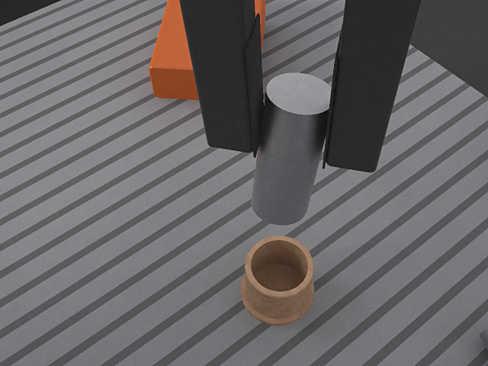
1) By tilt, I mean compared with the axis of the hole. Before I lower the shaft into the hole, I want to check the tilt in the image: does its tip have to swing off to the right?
Yes
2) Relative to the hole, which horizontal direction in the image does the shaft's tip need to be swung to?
Right
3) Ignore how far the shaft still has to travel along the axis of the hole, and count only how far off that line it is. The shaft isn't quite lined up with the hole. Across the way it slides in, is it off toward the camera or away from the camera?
toward
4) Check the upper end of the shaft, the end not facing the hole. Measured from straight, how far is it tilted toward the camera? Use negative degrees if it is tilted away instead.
-9°
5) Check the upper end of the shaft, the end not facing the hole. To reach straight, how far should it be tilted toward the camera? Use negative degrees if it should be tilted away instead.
9°
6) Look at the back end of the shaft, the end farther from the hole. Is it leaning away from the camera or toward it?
Away
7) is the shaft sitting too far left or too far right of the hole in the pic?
too far left
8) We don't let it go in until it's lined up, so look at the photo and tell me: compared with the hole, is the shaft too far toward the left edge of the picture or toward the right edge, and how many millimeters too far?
Toward the left edge, 1.7 mm
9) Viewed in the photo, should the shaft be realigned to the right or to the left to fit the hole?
Right
